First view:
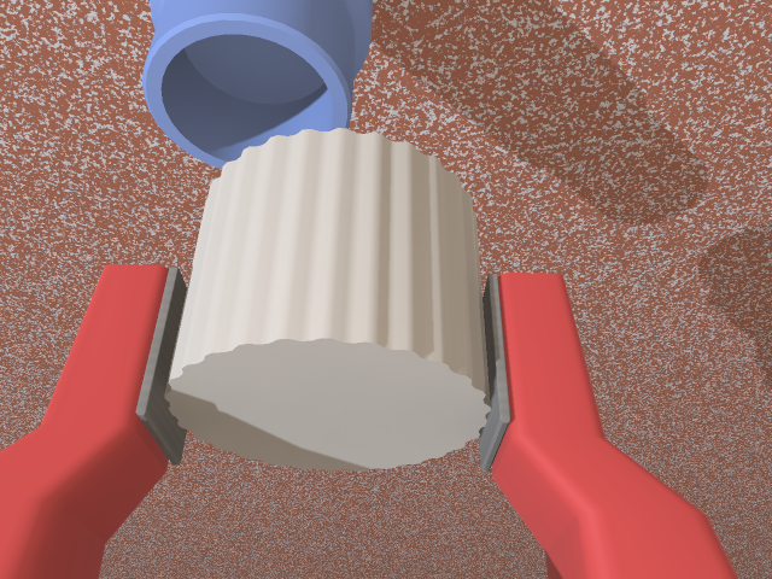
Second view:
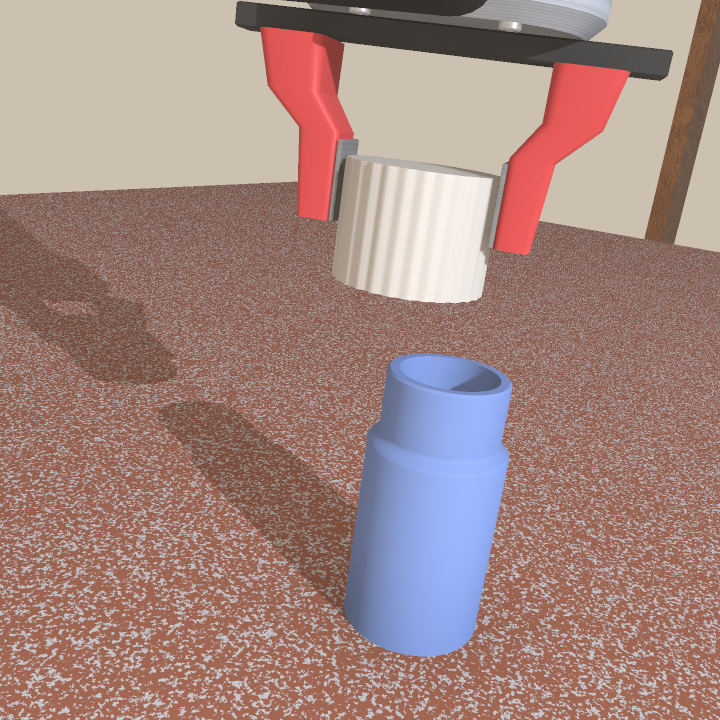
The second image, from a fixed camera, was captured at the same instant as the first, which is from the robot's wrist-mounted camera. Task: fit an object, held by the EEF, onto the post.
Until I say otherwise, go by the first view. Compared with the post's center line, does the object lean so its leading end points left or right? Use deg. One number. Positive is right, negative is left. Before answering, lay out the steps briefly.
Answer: Leading end at (341, 228)
30 mm back along its center line: (330, 409)
If it were straight, that would be at (331, 409)
The difference has a component of 1.7 px left
At about 7.72 px/mm, that's 1.7 / 7.72 = 0.2 mm
Its rear end leans asin(0.2 / 30) = 0° that way
So: 0

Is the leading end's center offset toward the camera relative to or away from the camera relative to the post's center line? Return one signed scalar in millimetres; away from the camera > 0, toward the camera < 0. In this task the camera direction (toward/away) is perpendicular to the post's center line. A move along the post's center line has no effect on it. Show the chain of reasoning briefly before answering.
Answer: The first view: leading end at (341, 228), post at (248, 107)
The second view: leading end at (406, 283), post at (450, 372)
Let g be the gap along the axis, d the offset away from the first view's camera, and s the offset to the right in the first view
s ≈ 16.7 mm
In the first view it looks 14.6 mm out along the axis: 0.67 g + 0.73 d - 0.08 s = 14.6
In the second view it looks 22.2 mm out along the axis: 0.95 g + 0.3 d + 0.08 s = 22.2
Solving: g = 21.2 mm, d = 2.4 mm
So: 2.4
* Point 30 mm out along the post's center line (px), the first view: (223, 252)
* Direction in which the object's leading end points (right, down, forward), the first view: [0.02, -0.83, 0.56]
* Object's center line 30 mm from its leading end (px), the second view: (424, 170)
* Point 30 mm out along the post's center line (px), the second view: (468, 264)
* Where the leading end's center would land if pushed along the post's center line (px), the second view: (395, 356)
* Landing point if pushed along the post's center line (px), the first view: (347, 131)
